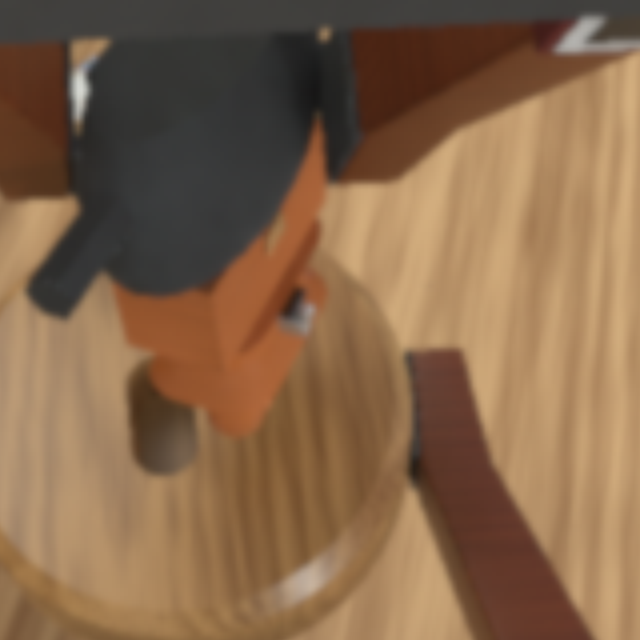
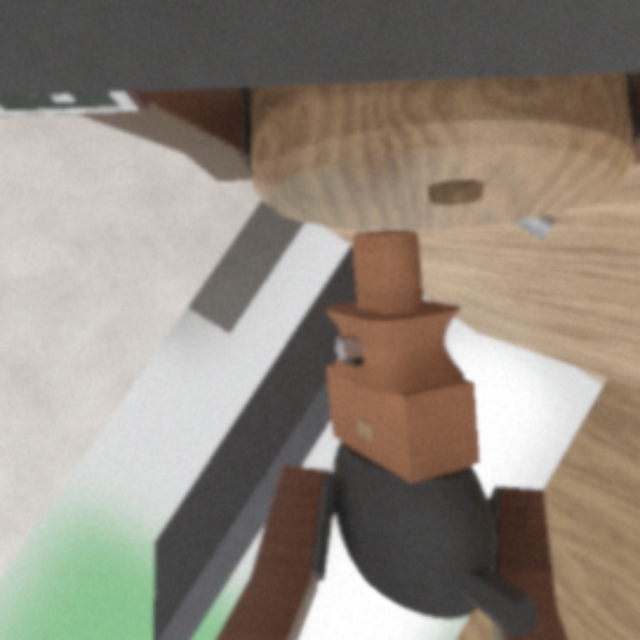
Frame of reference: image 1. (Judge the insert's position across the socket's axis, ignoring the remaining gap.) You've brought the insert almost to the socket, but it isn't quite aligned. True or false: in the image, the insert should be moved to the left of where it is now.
True

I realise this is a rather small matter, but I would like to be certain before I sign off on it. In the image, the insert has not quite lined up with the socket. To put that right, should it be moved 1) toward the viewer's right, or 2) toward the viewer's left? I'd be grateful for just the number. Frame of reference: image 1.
2

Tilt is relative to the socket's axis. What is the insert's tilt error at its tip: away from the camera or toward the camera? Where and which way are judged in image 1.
The tip is off by 14° toward the camera.

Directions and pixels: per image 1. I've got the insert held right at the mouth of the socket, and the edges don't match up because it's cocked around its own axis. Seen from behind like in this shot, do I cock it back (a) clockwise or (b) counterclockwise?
b

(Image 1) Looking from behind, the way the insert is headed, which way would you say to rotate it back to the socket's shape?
Counterclockwise.

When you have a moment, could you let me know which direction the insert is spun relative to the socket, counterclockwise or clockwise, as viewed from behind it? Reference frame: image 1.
Clockwise

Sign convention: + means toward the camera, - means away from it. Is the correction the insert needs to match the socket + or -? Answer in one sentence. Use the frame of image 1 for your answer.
The correction is -.

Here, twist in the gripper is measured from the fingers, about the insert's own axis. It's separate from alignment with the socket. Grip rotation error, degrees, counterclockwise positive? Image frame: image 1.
-32°

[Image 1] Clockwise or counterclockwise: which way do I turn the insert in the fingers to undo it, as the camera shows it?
counterclockwise
